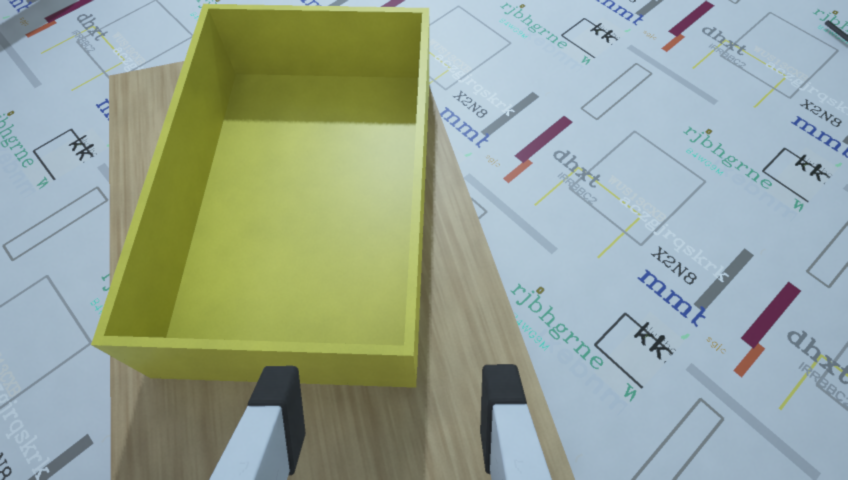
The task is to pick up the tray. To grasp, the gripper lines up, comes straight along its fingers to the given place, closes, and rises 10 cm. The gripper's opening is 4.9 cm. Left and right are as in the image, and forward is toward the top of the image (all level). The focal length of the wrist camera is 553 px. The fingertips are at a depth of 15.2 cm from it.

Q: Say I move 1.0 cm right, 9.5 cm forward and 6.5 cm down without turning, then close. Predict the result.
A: It's held firmly, and lifts cleanly.

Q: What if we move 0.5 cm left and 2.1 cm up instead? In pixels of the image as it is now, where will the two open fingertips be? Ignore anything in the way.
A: (265, 383) and (467, 381)

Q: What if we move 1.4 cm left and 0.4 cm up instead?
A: (247, 398) and (429, 397)

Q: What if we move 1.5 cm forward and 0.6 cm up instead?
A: (303, 343) and (480, 341)

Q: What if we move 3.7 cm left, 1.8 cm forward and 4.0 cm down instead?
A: (225, 373) and (363, 372)

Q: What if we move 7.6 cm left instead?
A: (29, 401) and (206, 400)
